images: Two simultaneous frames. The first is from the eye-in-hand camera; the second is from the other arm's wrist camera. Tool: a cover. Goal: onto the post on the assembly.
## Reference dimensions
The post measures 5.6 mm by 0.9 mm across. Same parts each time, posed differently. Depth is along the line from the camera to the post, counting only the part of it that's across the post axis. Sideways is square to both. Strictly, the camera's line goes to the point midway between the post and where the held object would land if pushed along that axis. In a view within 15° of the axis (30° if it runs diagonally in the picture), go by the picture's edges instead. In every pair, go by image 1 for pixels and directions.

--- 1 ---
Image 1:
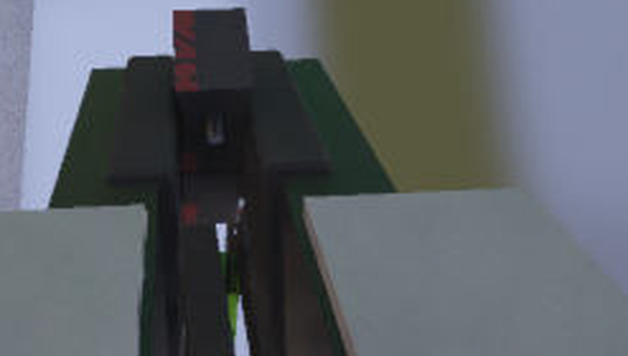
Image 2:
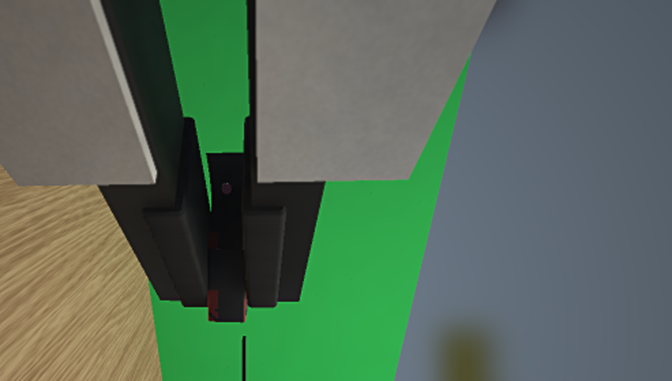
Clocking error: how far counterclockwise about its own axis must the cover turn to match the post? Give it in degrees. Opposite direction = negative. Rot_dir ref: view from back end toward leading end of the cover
0

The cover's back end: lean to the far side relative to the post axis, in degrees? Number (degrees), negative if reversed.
0

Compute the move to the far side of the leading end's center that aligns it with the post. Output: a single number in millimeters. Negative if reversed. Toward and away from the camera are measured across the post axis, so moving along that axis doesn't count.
0.3

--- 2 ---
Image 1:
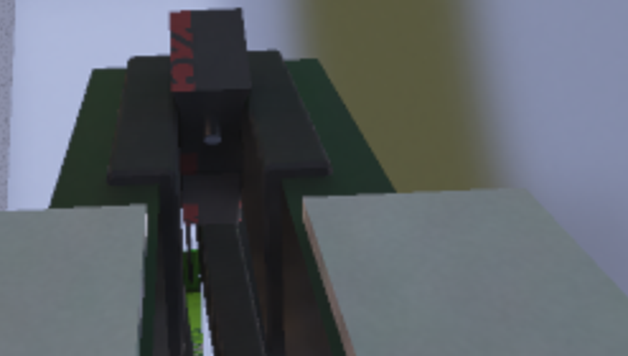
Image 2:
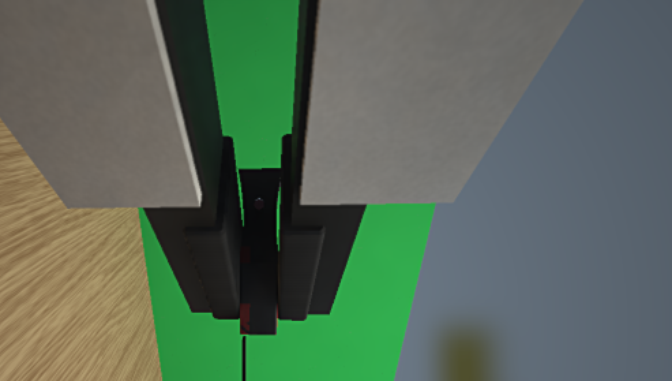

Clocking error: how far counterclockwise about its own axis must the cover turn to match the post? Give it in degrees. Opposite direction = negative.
2

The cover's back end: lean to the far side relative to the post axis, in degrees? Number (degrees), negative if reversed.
0

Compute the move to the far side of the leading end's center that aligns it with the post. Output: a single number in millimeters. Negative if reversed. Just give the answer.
-0.9

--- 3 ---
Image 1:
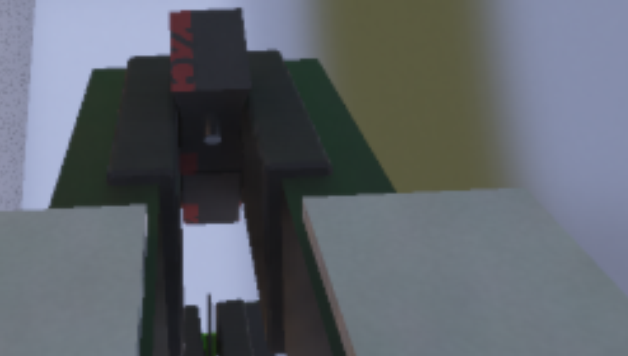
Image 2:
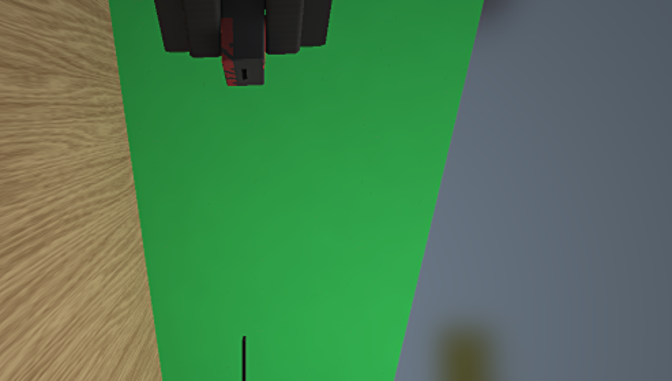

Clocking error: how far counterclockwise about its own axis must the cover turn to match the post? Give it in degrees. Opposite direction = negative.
0

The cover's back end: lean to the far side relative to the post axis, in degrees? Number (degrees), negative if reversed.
0

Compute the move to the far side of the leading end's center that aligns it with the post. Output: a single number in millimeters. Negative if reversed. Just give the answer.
0.0

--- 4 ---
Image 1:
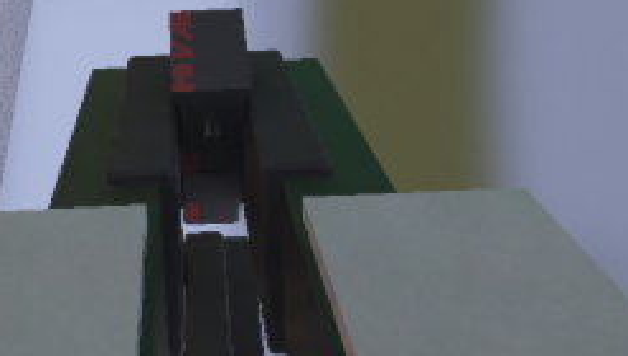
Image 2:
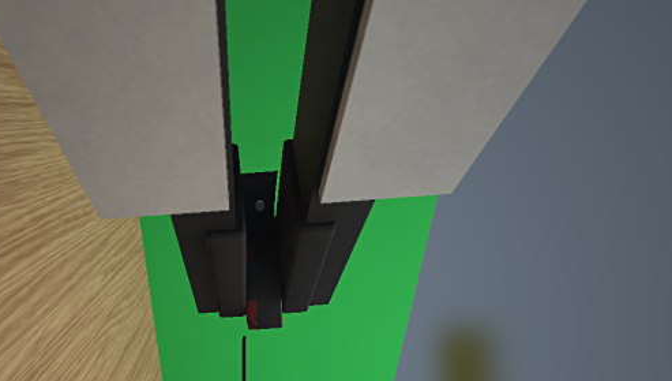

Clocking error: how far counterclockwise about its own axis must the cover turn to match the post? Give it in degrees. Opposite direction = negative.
-5

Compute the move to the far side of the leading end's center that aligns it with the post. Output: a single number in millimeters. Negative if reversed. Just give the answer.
-6.8

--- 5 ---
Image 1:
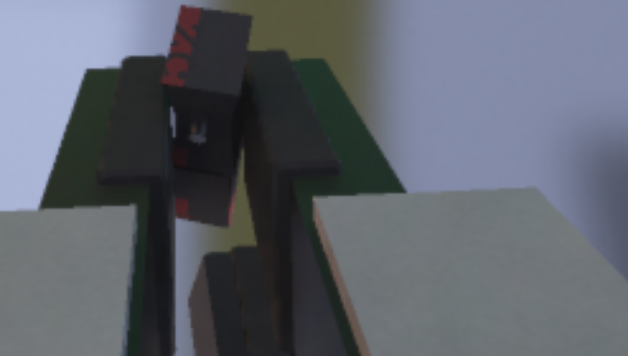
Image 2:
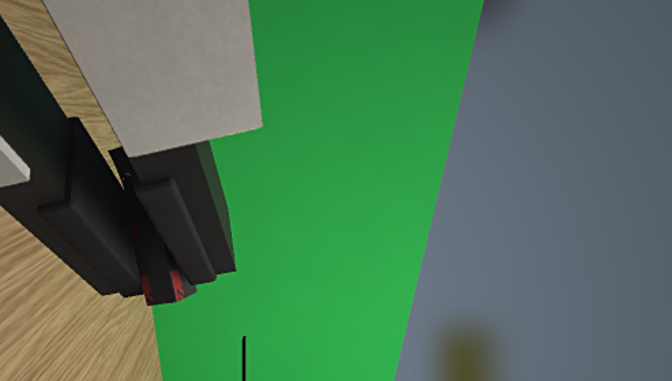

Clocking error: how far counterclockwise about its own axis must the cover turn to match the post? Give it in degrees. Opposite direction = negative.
14

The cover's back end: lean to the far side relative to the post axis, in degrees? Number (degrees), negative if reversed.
-6

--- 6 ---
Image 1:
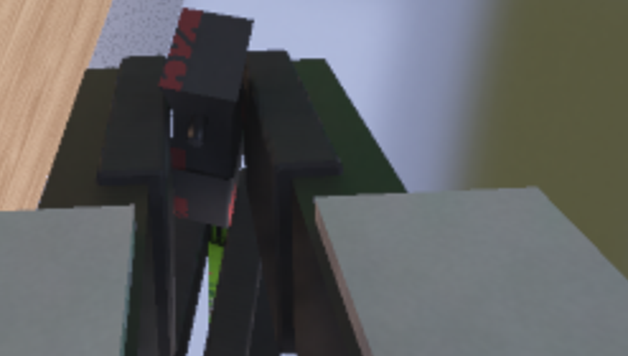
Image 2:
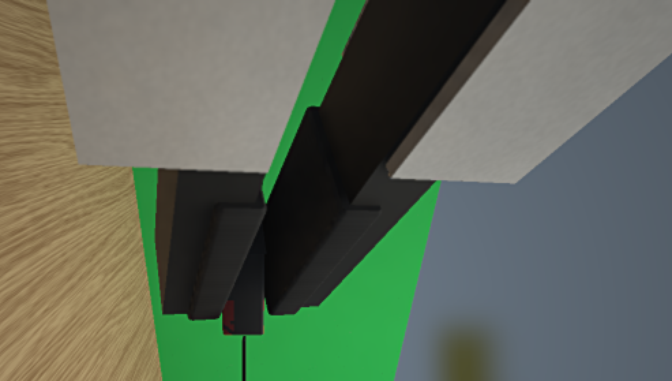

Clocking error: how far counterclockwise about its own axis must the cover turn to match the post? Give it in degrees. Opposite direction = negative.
-4

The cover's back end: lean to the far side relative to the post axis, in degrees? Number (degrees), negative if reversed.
-1

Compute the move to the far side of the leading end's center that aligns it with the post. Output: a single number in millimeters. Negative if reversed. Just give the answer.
8.9
